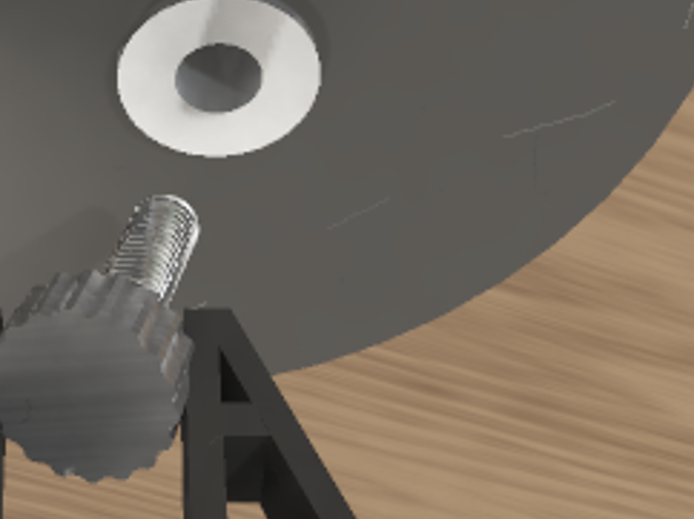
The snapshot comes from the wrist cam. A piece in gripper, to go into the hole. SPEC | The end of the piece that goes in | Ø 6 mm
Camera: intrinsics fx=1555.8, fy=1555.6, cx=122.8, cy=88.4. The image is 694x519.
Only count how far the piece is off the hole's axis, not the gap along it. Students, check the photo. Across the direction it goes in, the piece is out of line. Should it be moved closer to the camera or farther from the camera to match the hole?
Closer

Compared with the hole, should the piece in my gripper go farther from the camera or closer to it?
It should go closer to the camera.

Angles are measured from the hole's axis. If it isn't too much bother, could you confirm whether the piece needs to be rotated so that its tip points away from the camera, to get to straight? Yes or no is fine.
No

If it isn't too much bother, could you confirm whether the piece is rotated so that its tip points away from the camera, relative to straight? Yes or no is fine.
Yes

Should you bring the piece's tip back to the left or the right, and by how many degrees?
The left, 14°

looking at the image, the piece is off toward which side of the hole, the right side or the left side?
the left side

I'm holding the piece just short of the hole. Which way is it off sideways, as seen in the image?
Left.

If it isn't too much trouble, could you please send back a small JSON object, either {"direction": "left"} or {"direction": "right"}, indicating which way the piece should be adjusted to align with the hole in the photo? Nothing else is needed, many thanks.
{"direction": "right"}
